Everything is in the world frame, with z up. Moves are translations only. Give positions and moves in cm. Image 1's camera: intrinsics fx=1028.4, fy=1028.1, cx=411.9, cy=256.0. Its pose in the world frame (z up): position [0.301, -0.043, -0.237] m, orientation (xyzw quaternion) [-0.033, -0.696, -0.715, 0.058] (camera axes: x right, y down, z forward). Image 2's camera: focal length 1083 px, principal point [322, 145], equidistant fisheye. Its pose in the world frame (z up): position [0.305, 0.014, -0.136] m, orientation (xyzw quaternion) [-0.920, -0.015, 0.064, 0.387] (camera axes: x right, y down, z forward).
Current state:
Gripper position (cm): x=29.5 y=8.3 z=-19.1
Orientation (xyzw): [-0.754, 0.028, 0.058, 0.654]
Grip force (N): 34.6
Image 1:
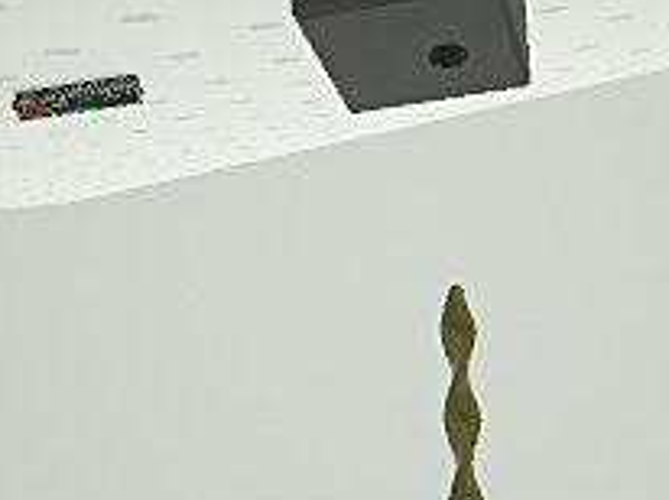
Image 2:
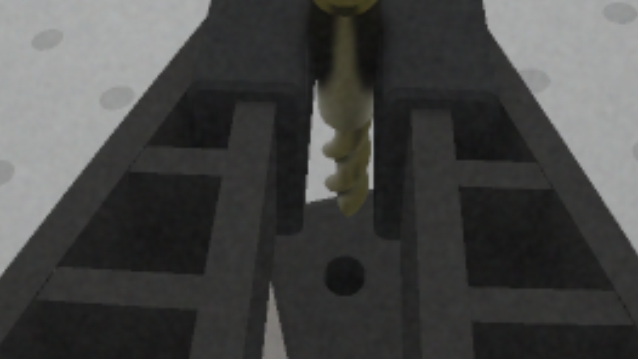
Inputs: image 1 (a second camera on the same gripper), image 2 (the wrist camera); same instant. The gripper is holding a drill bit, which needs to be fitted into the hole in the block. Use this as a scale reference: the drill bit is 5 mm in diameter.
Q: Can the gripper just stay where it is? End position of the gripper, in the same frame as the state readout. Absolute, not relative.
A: x=29.5 y=8.3 z=-19.1
